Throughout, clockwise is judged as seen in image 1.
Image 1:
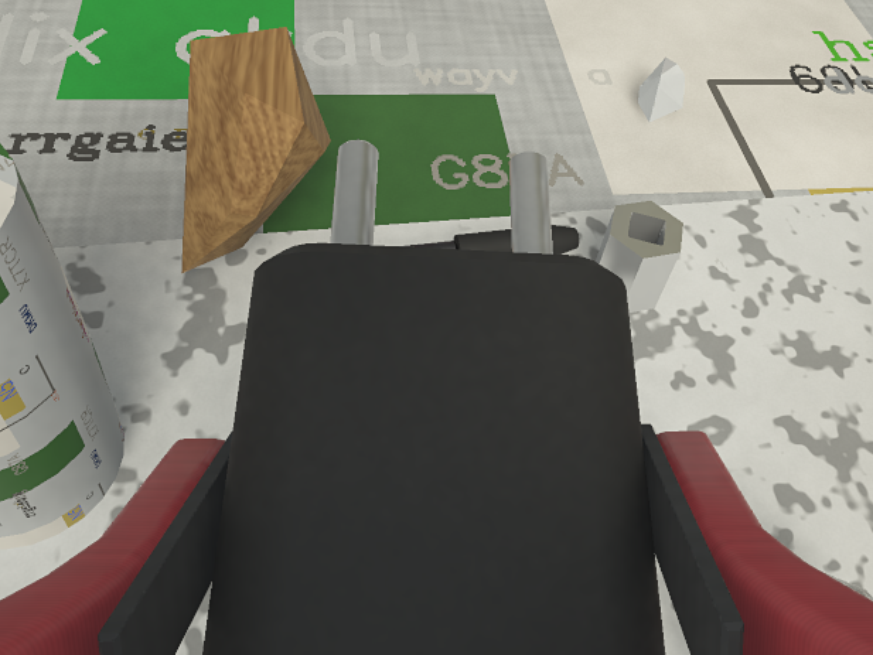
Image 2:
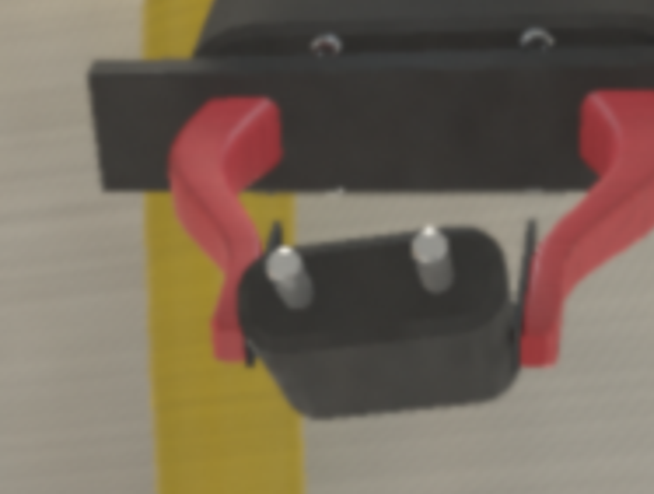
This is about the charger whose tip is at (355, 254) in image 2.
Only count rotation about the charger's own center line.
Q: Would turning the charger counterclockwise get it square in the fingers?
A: Yes
